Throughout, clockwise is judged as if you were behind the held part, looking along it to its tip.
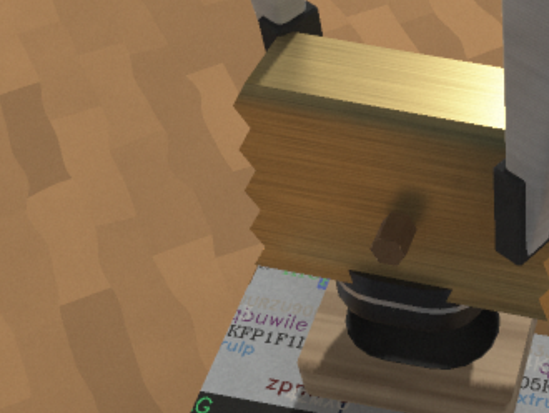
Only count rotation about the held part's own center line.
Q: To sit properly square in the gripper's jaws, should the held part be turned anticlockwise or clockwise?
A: clockwise

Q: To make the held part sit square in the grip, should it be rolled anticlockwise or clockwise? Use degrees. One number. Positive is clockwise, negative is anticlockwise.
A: 29
